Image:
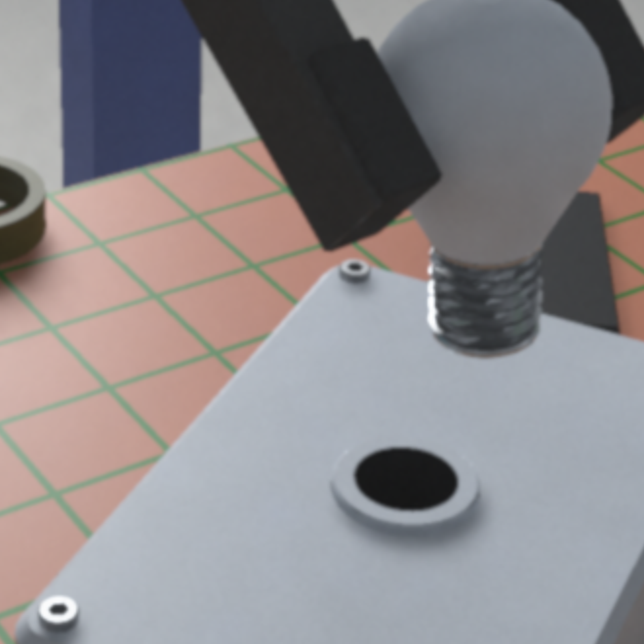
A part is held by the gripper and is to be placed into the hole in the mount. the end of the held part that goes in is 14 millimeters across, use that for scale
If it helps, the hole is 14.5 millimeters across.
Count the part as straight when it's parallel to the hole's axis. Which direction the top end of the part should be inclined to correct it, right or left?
It should be inclined to the right.

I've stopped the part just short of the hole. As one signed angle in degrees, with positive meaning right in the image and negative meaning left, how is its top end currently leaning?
-5°

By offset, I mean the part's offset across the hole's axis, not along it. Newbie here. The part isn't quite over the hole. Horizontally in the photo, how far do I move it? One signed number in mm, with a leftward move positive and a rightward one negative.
+8 mm

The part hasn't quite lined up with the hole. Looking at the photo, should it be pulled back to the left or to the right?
It should be pulled back to the left.

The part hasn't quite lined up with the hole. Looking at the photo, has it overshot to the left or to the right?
It has overshot to the right.

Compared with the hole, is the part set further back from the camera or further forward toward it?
Further forward
